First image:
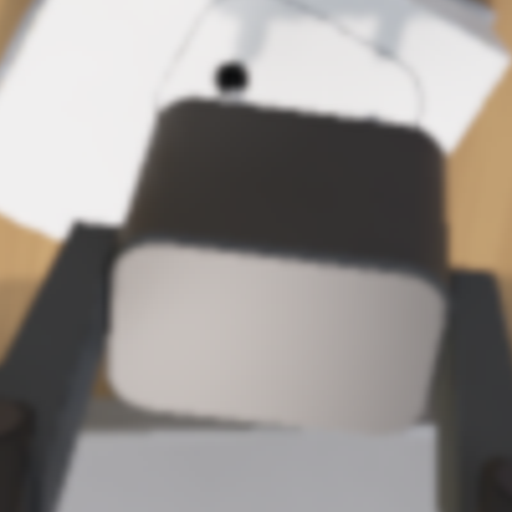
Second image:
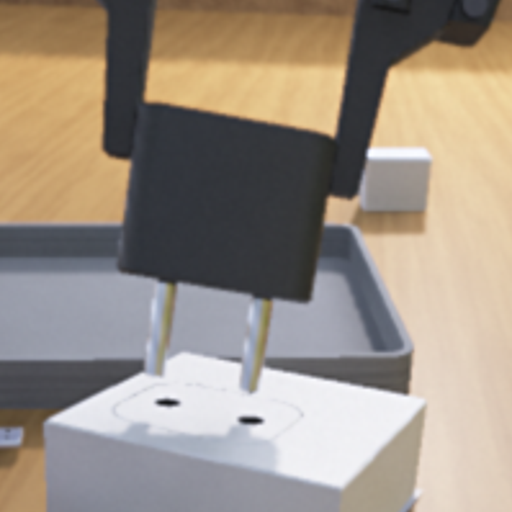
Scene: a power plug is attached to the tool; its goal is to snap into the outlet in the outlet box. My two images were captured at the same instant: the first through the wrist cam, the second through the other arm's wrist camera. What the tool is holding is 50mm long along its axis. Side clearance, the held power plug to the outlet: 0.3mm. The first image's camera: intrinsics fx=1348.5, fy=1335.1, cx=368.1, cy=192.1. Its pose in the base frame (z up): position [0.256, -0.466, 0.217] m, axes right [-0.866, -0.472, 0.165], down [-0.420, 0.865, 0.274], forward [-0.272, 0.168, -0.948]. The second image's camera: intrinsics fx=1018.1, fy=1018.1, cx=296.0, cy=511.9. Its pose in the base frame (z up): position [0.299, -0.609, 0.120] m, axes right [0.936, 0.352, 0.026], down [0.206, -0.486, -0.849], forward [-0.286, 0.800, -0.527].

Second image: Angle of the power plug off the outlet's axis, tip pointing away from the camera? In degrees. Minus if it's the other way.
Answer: -13
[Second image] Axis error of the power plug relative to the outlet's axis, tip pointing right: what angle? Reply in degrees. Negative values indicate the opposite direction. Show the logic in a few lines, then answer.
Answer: Tip at [201, 384]
30 mm back along its center line: [223, 231]
If it were straight, that would be at [207, 231]
The difference has a component of 16.4 px right
At about 5.25 px/mm, that's 16.4 / 5.25 = 3.1 mm
Its back end leans asin(3.1 / 30) = 6° that way, so its tip points left
Answer: -6
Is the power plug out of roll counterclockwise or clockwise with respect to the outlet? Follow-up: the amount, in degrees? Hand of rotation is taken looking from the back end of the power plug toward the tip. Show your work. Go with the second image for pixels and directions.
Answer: Across its tip, its midline runs from [143, 375] to [258, 393]
Matched to the outlet, that would run from [150, 374] to [254, 395]
So it's rolled about 24° counterclockwise
Answer: counterclockwise, 24 degrees
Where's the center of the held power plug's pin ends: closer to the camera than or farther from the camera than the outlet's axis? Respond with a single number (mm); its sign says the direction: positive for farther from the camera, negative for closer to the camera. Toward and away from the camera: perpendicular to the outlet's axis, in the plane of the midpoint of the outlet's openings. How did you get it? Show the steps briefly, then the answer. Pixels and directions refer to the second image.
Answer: The second image: tip at [201, 384], outlet at [208, 411]
The first image: tip at [304, 113], outlet at [289, 109]
Let g be the gap along the axis, d the offset away from the second image's camera, and s the offset to the right in the second image
s ≈ -1.7 mm
In the second image it looks 5.2 mm out along the axis: 0.94 g + 0.33 d = 5.2
In the first image it looks 0.9 mm out along the axis: 0.33 g + 0.93 d - 0.19 s = 0.9
Solving: g = 6.1 mm, d = -1.5 mm
Answer: -1.5
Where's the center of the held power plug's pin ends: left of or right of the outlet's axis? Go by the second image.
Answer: left
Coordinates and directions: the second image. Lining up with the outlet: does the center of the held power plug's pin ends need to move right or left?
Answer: right
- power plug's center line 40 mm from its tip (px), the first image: [280, 290]
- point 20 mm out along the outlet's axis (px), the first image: [296, 158]
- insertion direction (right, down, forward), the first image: [-0.10, -0.38, 0.92]
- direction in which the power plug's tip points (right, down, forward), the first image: [0.03, -0.57, 0.82]
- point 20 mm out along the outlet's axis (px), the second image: [212, 314]
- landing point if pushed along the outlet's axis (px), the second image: [200, 413]
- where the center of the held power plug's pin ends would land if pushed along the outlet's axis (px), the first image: [301, 99]
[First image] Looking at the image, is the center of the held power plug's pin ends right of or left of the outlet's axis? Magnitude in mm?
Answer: right, 2.0 mm
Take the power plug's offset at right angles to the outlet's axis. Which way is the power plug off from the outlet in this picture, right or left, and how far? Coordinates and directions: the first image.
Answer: Right, 2.0 mm
